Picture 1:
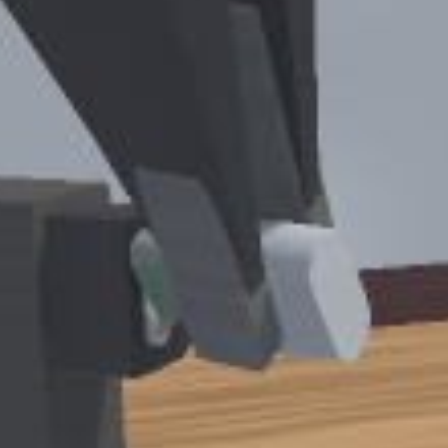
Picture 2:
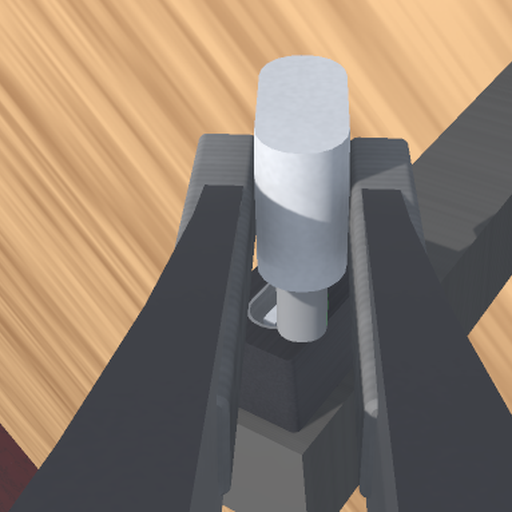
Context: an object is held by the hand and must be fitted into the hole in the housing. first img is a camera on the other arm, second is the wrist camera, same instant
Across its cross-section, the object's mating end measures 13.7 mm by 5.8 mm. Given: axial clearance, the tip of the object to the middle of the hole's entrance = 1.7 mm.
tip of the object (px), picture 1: (153, 274)
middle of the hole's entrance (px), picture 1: (156, 291)
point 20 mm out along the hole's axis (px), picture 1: (290, 301)
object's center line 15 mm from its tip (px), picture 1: (251, 286)
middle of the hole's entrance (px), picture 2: (294, 289)
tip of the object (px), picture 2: (302, 302)
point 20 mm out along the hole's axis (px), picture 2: (283, 155)
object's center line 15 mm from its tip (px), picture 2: (302, 201)
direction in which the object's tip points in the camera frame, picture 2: [-0.01, 0.80, 0.60]
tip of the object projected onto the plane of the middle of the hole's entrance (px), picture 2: (303, 313)
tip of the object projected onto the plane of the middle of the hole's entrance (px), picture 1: (141, 274)

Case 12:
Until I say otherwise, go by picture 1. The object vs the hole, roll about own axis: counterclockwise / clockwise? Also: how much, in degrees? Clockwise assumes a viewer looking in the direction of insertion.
33° counterclockwise

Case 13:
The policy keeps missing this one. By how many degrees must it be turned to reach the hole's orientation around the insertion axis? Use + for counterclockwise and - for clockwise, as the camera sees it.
-33°

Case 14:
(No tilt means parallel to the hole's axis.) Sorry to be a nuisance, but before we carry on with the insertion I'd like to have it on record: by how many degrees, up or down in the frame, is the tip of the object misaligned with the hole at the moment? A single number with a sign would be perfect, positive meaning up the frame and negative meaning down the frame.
+2°

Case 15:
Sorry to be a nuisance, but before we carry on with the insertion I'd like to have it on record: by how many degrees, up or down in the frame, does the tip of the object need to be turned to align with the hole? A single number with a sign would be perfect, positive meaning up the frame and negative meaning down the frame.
-2°

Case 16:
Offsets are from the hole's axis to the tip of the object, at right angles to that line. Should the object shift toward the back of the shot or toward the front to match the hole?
Toward the back

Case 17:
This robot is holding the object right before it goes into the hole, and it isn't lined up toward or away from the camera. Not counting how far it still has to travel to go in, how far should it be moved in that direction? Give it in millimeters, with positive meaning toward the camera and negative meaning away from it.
-4.0 mm

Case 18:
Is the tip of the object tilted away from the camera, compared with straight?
Yes

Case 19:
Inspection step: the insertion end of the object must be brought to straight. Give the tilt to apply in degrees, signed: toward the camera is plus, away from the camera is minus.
3°

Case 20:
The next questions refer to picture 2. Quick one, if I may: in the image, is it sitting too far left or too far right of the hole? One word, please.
right

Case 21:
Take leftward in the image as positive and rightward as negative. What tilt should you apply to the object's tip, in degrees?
-3°
